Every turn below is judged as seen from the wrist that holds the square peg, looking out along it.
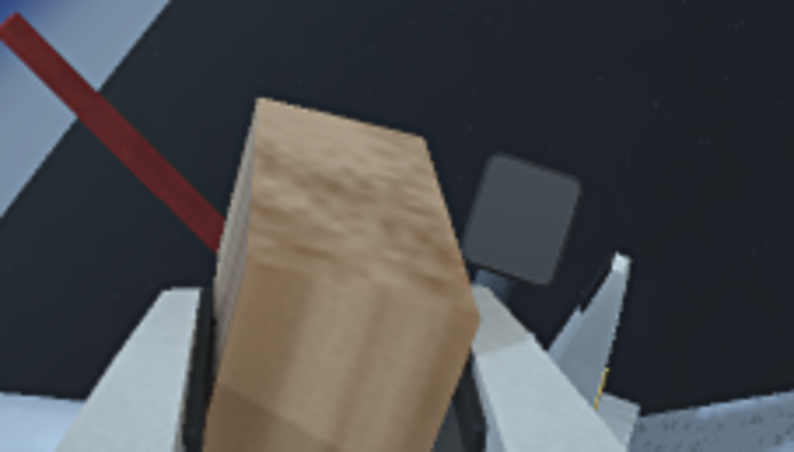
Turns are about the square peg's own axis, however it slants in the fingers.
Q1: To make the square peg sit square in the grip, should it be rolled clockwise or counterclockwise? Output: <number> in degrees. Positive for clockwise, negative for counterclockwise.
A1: -15
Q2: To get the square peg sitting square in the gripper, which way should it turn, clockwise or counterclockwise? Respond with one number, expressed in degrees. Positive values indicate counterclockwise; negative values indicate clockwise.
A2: 15
